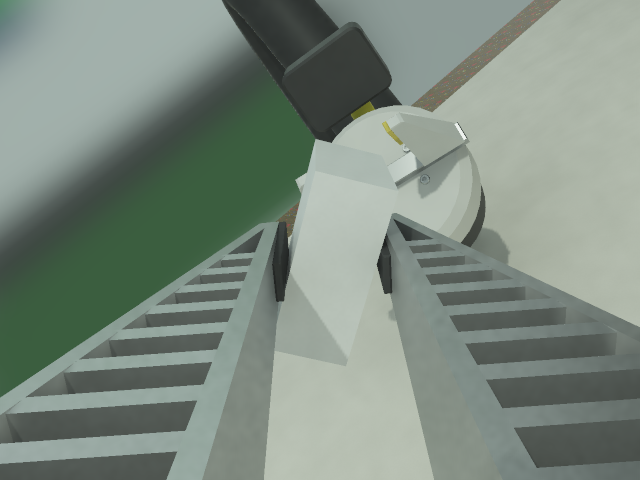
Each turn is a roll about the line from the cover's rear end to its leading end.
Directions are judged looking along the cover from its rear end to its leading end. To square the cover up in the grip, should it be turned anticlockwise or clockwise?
Anticlockwise

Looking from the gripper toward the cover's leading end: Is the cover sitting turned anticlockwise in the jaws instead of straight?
No
